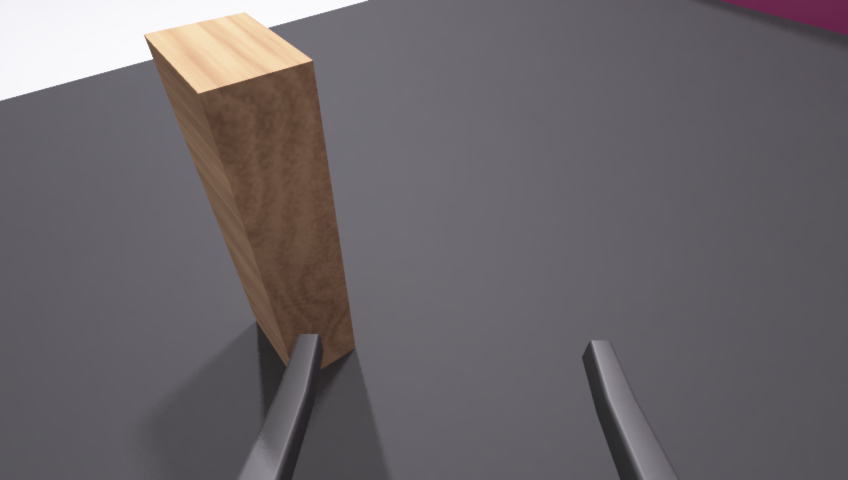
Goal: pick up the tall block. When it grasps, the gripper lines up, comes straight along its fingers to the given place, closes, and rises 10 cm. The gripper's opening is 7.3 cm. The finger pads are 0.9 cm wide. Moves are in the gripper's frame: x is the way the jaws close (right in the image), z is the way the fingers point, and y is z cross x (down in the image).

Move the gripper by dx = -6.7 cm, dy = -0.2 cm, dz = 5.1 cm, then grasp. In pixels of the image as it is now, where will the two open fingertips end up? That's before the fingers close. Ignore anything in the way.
(154, 210) and (363, 215)

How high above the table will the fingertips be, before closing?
6.5 cm

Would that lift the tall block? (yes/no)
yes

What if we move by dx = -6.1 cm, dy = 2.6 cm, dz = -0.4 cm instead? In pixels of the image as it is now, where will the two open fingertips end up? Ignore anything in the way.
(133, 398) and (370, 403)

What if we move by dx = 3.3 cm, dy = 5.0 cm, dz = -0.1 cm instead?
(433, 426) and (641, 431)

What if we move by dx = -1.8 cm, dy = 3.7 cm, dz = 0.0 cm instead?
(281, 404) and (500, 409)

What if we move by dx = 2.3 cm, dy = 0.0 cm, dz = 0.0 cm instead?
(406, 345) and (669, 351)

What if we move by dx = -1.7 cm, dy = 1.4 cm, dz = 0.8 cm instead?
(278, 344) and (514, 349)

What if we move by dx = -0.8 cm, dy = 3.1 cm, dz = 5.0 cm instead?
(334, 278) and (516, 283)
